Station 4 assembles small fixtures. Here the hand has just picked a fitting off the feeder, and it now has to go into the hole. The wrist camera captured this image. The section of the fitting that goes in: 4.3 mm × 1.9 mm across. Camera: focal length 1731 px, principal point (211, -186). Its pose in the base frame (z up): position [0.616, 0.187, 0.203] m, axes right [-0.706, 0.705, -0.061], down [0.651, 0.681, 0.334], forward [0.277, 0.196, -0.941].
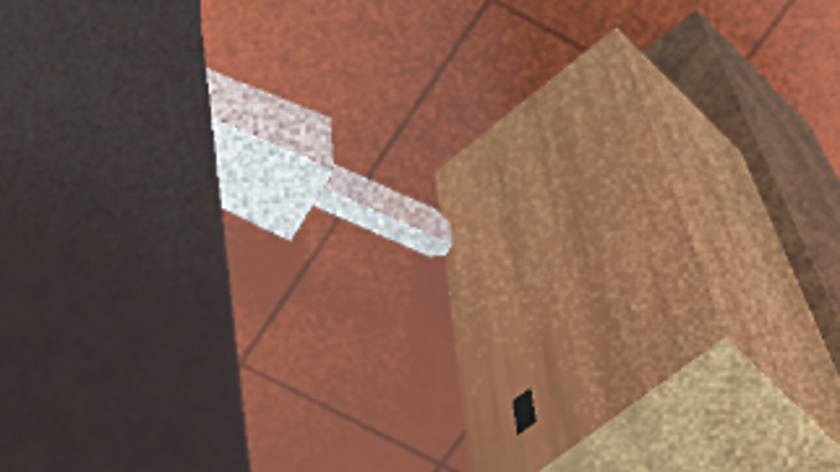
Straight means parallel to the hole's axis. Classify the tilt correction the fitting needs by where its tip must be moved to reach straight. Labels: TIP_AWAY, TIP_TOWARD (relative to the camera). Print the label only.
TIP_AWAY
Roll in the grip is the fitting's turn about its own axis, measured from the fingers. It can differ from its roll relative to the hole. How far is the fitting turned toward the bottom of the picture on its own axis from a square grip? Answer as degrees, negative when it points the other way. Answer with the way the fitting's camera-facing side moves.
0
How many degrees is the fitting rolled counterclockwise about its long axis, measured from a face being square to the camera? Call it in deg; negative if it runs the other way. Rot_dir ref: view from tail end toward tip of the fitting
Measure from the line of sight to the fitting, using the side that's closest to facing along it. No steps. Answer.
-30
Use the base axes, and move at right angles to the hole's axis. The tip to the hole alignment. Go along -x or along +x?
+x
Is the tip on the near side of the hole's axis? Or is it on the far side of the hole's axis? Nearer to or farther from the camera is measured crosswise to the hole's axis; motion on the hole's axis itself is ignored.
Far side
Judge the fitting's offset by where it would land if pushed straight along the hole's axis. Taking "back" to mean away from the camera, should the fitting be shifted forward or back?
forward
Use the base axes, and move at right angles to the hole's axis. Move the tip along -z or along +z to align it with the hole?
+z
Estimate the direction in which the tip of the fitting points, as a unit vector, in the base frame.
[-0.31, 0.95, -0.06]
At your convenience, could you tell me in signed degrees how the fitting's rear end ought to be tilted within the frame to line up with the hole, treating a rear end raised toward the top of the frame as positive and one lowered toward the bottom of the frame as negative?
+18°
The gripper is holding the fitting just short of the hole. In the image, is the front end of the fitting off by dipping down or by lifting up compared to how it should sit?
up
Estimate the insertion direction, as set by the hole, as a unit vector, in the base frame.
[0.00, 1.00, 0.00]
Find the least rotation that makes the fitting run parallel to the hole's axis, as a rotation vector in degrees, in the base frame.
[3, 0, -18]
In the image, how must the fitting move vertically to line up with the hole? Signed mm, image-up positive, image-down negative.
-6 mm
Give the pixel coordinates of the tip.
(447, 239)
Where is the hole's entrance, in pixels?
(524, 411)
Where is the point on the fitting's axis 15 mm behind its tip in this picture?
(292, 170)
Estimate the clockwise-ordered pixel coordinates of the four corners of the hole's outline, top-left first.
(511, 400), (530, 386), (536, 421), (517, 435)
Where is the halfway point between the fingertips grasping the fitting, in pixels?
(27, 19)
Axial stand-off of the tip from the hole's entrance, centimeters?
1.5 cm
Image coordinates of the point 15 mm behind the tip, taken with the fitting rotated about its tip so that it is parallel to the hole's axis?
(326, 125)
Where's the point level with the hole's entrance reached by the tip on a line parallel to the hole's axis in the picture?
(563, 347)
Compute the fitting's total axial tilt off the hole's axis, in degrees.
19
